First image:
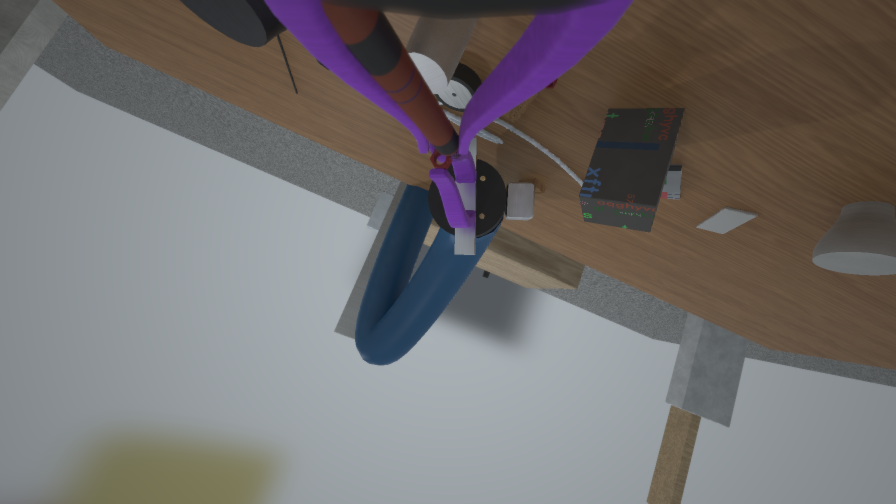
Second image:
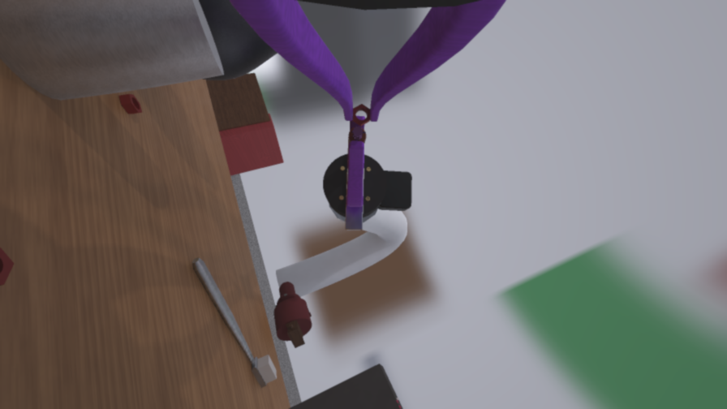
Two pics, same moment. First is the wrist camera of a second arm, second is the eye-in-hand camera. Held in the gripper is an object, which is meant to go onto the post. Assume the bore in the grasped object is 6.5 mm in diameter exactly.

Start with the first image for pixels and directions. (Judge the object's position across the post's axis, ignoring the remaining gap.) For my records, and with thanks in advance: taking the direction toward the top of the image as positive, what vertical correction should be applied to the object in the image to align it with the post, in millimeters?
+1.5 mm
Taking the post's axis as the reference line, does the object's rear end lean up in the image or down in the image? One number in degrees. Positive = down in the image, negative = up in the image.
2
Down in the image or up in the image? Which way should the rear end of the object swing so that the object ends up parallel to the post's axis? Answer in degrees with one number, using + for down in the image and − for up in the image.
-2
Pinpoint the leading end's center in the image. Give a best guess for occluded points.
(439, 158)
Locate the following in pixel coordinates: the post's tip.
(455, 153)
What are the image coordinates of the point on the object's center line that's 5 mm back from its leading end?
(442, 161)
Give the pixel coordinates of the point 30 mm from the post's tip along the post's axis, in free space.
(467, 169)
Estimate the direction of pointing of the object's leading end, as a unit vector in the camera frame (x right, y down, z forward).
[-0.22, -0.02, -0.98]
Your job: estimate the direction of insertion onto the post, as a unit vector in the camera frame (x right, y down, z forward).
[-0.25, 0.01, -0.97]
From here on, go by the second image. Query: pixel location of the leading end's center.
(361, 116)
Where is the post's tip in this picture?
(357, 131)
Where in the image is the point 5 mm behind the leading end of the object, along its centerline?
(361, 114)
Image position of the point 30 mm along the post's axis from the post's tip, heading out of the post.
(358, 119)
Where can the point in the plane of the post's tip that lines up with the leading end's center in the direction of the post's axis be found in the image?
(361, 116)
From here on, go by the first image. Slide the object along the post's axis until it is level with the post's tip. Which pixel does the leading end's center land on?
(439, 157)
